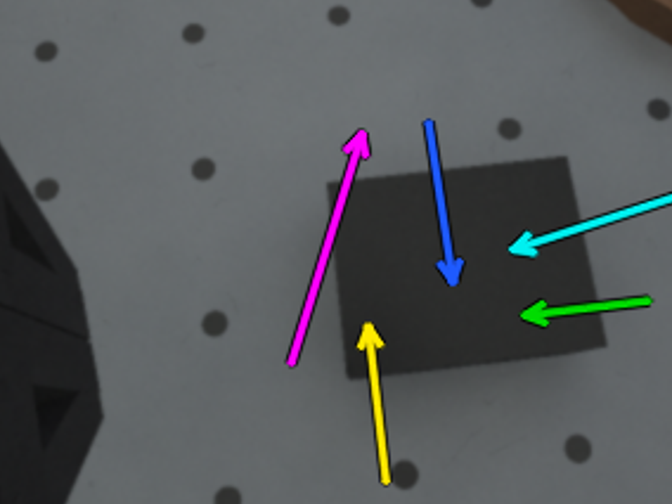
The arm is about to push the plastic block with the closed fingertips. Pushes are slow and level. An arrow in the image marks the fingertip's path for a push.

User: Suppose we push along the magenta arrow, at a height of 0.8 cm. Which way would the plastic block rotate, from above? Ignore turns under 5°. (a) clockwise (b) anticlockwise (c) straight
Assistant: a
